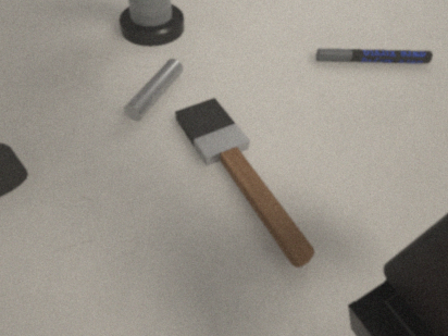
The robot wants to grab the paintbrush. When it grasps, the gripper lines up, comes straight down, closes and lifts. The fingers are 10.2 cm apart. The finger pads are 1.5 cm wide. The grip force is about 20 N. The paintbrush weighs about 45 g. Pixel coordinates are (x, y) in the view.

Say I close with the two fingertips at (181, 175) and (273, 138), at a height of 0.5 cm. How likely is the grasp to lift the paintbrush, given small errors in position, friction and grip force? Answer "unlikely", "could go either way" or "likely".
likely
